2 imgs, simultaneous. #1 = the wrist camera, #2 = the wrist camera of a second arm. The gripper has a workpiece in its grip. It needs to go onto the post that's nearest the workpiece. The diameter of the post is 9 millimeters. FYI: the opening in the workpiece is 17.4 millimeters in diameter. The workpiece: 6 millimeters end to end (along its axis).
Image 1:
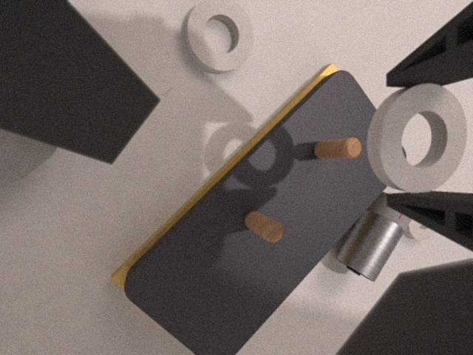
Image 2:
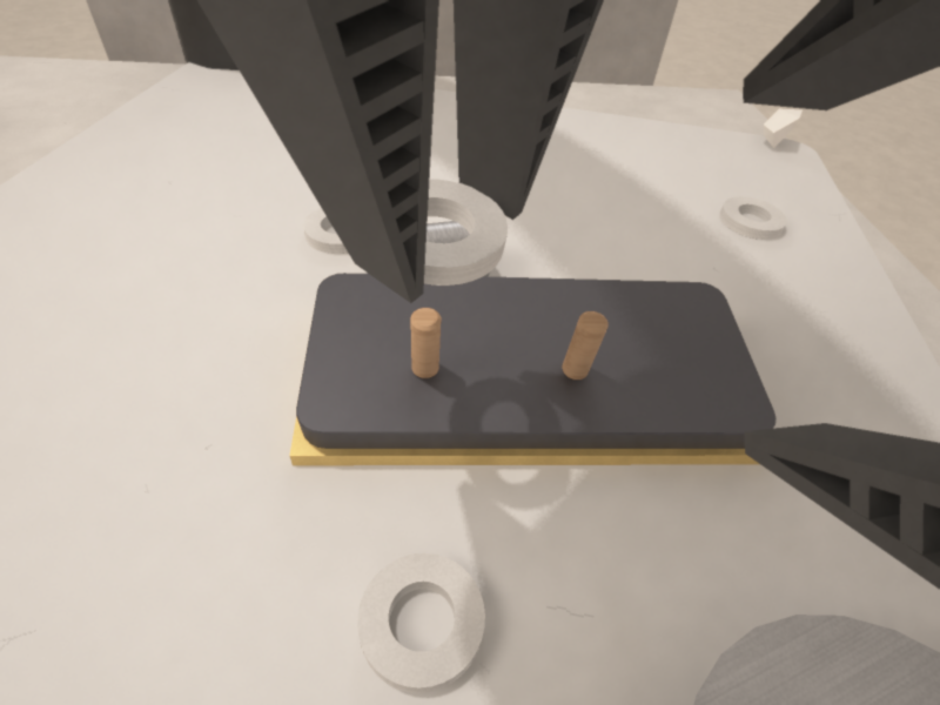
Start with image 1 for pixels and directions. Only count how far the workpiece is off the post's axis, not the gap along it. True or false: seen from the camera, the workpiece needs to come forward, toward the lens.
False
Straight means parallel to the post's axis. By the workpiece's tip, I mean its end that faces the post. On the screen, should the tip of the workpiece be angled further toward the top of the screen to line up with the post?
No
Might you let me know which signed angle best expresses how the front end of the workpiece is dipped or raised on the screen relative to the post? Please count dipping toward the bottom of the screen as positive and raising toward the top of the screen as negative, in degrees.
-4°
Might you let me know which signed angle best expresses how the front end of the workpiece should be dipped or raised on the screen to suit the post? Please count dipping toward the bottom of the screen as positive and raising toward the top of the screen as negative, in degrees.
+4°
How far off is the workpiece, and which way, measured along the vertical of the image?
1.4 mm toward the top
